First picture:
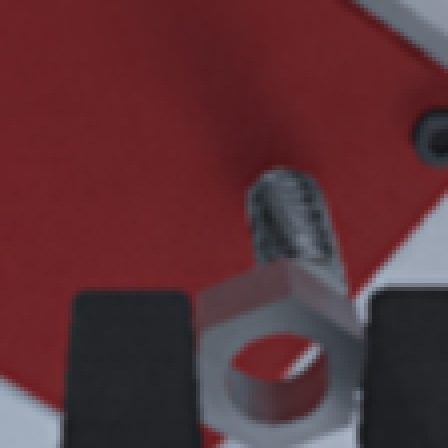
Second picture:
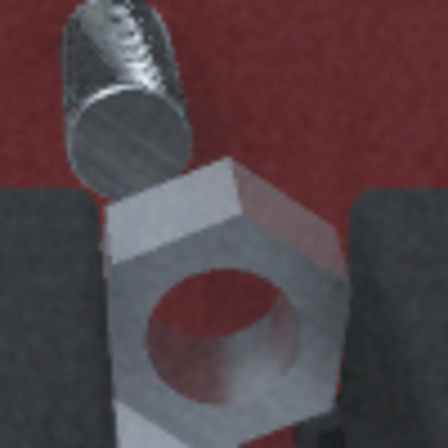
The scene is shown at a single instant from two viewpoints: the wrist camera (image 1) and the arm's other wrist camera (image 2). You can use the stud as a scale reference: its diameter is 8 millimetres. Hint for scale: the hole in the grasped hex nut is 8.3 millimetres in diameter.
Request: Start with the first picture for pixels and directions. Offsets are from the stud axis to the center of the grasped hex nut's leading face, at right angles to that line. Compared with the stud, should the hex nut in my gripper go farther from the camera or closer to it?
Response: It should go farther from the camera.
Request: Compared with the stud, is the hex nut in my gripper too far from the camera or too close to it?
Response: It's too close to the camera.
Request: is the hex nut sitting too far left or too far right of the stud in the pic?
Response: too far left
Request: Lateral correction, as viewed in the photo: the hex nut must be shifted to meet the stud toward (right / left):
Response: Right
